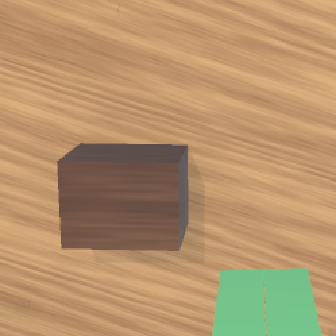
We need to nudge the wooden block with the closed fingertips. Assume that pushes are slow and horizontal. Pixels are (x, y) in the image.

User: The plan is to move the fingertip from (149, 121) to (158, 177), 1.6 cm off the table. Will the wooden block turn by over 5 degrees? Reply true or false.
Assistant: true
